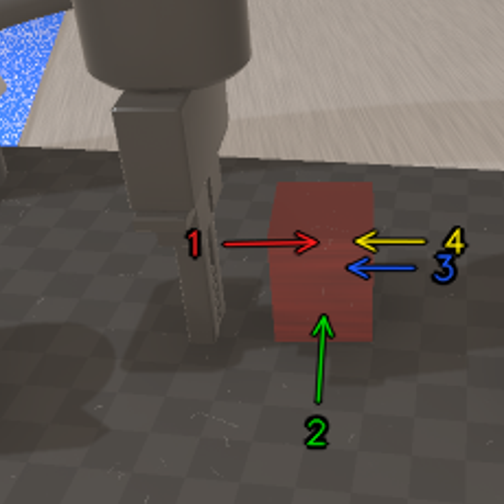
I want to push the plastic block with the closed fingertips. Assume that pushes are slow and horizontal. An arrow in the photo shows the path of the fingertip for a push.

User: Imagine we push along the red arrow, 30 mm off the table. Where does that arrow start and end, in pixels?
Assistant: From (224, 244) to (315, 242)

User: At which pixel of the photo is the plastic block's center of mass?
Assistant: (324, 261)

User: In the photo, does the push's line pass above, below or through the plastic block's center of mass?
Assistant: Above it

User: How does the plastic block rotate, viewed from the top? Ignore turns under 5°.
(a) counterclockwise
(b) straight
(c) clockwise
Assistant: c
